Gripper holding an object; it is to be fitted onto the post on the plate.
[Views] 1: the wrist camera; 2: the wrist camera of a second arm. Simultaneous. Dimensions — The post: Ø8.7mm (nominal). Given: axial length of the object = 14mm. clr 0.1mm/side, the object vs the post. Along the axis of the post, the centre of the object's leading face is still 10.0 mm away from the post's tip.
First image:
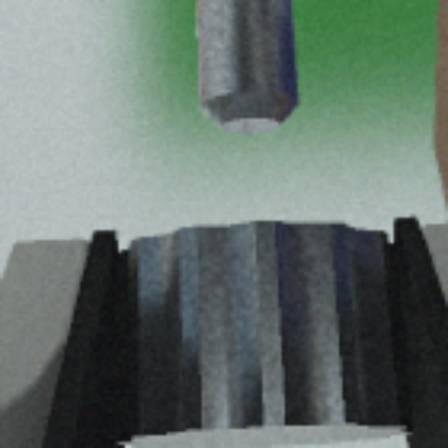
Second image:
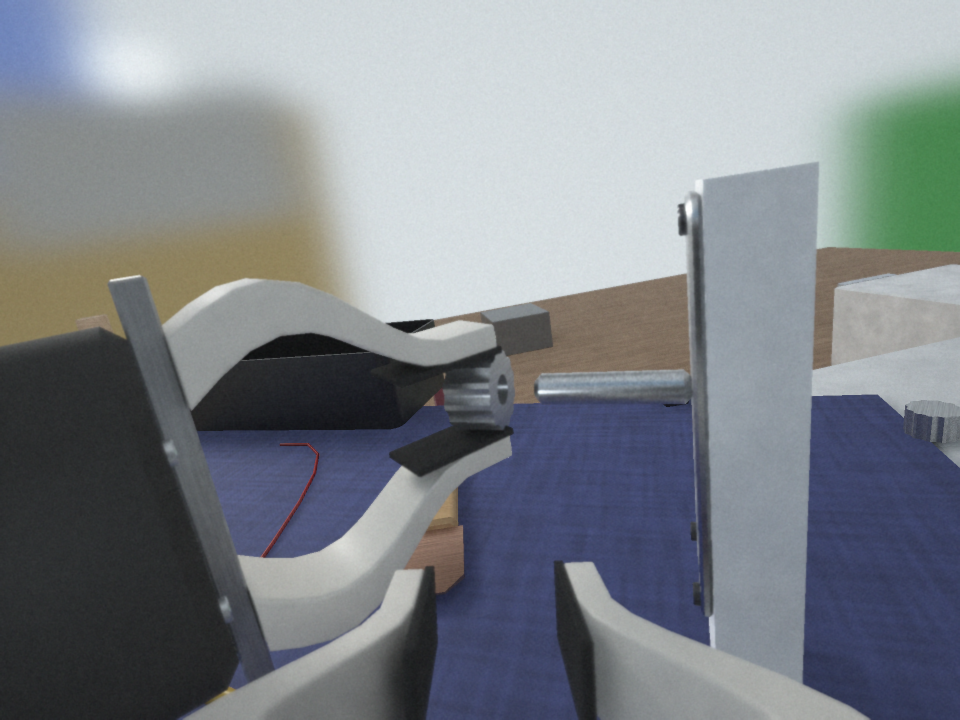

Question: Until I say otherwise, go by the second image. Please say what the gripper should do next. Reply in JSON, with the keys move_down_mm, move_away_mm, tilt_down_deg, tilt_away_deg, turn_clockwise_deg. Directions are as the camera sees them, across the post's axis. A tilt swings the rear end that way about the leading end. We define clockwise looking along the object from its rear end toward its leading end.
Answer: {"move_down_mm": 0.0, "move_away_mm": 0.0, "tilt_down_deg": 0, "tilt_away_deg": 0, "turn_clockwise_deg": 0}
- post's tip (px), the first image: (250,126)
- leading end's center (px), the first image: (256,249)
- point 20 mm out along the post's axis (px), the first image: (262,385)
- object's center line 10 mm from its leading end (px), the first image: (262,385)
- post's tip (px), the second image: (536,389)
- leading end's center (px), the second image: (502,389)
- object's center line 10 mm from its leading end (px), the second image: (470,390)
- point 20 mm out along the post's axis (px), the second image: (470,390)
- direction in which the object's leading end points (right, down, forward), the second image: [0.93, -0.04, -0.37]
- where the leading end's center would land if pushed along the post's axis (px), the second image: (536,389)
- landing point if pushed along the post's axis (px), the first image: (250,126)
